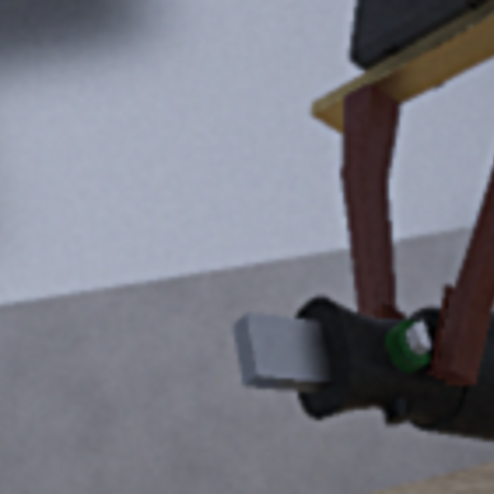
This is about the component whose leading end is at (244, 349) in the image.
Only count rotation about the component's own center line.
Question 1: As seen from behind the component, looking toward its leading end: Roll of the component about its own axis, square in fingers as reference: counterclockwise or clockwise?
clockwise
